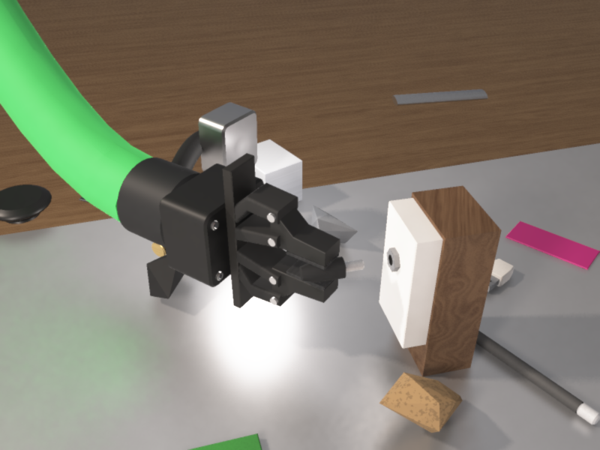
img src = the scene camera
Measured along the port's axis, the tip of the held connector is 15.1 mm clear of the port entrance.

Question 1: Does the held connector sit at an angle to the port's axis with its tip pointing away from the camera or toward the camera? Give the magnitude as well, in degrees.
0 deg
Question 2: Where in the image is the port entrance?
(390, 260)
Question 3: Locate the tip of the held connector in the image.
(363, 264)
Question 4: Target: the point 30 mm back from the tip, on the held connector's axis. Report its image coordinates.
(307, 272)
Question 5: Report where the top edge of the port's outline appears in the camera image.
(389, 254)
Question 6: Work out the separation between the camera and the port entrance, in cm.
33.8 cm
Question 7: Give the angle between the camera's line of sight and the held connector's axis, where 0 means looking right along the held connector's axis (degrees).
74 deg
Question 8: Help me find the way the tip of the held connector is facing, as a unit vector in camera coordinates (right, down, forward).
[0.97, -0.13, 0.19]
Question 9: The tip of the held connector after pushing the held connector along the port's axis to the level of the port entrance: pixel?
(390, 260)
